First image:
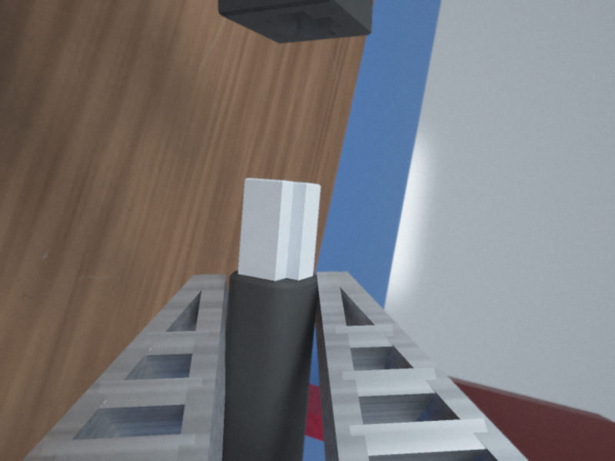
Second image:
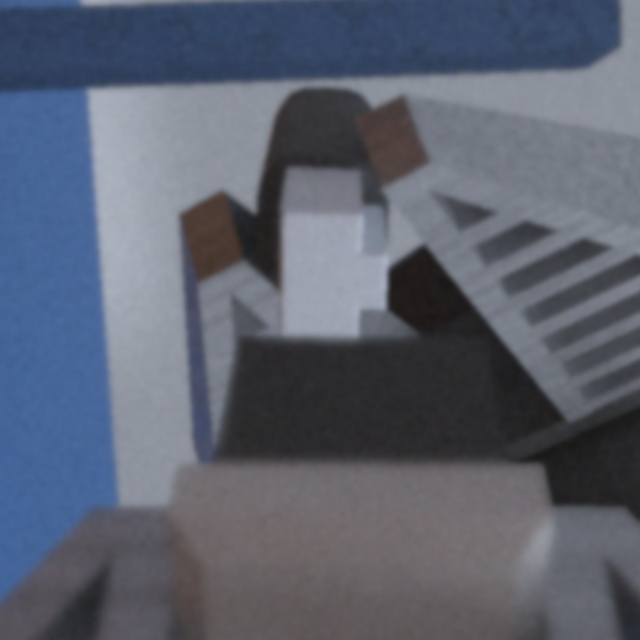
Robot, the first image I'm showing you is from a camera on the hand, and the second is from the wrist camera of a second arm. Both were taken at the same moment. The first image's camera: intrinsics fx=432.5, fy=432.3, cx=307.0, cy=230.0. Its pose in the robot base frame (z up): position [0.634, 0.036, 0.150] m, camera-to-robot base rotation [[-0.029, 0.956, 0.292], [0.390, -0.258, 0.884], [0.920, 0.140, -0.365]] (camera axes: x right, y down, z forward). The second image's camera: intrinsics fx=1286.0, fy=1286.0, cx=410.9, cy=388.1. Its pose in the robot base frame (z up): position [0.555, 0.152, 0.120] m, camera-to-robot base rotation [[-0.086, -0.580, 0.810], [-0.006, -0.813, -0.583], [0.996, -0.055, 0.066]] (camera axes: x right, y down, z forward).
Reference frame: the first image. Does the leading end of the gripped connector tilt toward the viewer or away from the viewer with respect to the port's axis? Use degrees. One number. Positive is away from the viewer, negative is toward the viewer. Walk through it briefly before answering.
Leading end at (282, 181)
30 mm back along its center line: (268, 363)
If it were straight, that would be at (281, 356)
The difference has a component of 8.2 px toward the viewer
At about 2.82 px/mm, that's 8.2 / 2.82 = 2.9 mm
Its back end leans asin(2.9 / 30) = 6° that way, so its leading end points away from the viewer
=> 6
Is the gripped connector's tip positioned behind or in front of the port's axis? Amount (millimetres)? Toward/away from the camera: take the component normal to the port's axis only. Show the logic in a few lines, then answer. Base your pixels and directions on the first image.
The first image: leading end at (282, 181), port at (299, 26)
The second image: leading end at (320, 279), port at (361, 442)
Let g be the gap along the axis, d the offset away from the first image's camera, and s the offset to the right in the first image
s ≈ -2.3 mm
In the first image it looks 22.5 mm out along the axis: 0.97 g + 0.26 d = 22.5
In the second image it looks 13.5 mm out along the axis: 0.53 g + 0.75 d + 0.39 s = 13.5
Solving: g = 22.3 mm, d = 3.5 mm
=> 3.5 mm behind
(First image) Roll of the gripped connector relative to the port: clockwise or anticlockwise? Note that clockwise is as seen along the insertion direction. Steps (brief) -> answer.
Across its leading end, its midline runs from (259, 180) to (307, 183)
Matched to the port, that would run from (259, 179) to (307, 183)
So it's rolled about 2° anticlockwise
=> Anticlockwise
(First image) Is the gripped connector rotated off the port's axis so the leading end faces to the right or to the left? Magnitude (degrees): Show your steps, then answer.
Leading end at (282, 181)
30 mm back along its center line: (268, 363)
If it were straight, that would be at (281, 356)
The difference has a component of 12.5 px to the left
At about 5.93 px/mm, that's 12.5 / 5.93 = 2.1 mm
Its back end leans asin(2.1 / 30) = 4° that way, so its leading end points to the right
=> 4° right
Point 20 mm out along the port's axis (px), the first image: (297, 167)
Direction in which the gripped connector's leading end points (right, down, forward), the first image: [0.08, -0.99, -0.08]
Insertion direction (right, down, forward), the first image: [0.02, -0.98, -0.18]
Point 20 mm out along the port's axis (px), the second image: (362, 312)
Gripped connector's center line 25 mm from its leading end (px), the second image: (323, 202)
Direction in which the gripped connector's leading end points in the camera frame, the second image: [0.05, 0.39, -0.92]
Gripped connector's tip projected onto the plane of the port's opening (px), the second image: (309, 420)
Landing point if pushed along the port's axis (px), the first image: (284, 31)
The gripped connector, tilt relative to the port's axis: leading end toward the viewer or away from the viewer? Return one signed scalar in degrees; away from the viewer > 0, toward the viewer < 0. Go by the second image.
-7
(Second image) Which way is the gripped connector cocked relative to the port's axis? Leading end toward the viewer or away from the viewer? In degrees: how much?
7° toward
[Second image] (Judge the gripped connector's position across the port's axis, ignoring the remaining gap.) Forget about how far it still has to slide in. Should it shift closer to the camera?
No
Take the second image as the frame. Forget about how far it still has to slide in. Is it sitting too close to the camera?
Yes
